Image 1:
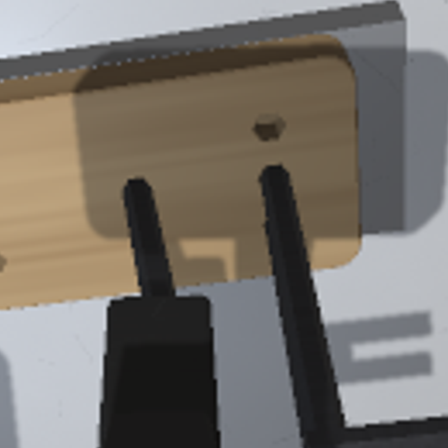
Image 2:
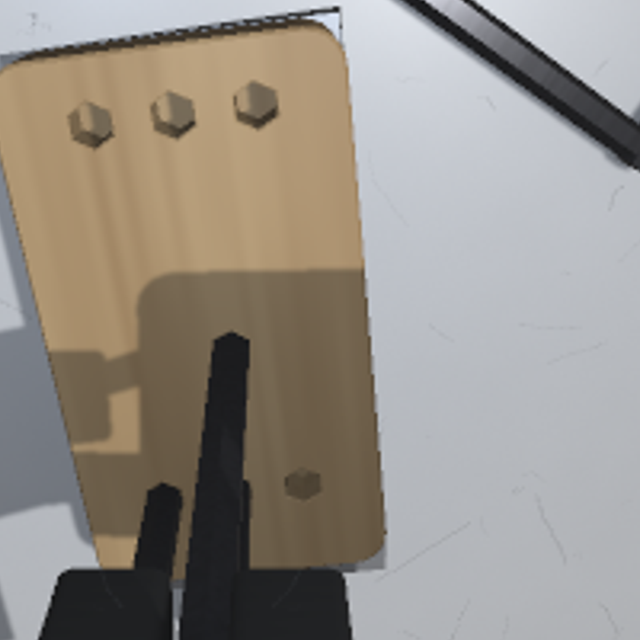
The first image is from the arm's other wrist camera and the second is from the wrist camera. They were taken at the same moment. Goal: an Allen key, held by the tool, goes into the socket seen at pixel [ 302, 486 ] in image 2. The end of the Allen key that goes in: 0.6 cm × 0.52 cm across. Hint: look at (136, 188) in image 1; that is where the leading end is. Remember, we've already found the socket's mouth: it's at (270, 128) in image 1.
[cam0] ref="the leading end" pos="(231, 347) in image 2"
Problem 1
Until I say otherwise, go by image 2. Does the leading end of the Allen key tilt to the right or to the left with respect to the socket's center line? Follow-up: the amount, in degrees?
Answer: Right, 1 deg
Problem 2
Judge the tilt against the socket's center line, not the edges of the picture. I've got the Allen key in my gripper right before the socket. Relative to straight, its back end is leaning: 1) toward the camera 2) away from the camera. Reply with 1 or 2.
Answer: 2
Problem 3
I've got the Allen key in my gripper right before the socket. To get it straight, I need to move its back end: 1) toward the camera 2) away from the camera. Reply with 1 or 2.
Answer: 1
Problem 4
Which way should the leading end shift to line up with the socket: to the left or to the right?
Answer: Right
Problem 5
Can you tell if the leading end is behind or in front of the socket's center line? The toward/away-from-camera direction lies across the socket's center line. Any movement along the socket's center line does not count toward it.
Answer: In front
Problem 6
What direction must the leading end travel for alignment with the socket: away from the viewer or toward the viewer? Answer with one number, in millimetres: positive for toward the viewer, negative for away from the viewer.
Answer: -26.3
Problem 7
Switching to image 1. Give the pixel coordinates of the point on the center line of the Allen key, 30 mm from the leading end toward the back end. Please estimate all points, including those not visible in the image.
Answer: (155, 279)
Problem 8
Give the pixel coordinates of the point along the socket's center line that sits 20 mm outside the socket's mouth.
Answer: (281, 181)
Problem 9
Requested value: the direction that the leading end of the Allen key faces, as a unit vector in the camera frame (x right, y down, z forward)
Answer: [-0.13, -0.61, 0.78]
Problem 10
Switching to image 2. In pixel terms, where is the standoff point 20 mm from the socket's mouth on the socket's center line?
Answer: (308, 571)
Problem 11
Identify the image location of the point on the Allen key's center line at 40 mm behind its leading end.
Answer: (213, 555)
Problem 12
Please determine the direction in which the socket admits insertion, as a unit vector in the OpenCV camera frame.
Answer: [0.00, -0.39, 0.92]
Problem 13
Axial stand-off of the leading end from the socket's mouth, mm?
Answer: 2.6 mm
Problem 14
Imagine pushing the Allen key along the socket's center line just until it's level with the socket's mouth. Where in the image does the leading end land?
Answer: (232, 339)
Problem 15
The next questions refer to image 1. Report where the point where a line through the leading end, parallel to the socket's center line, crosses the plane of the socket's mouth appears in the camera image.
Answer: (136, 181)
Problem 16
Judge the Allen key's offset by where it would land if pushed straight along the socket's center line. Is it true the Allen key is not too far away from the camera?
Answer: No
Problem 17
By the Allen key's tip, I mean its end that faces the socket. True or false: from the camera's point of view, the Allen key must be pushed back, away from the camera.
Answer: False
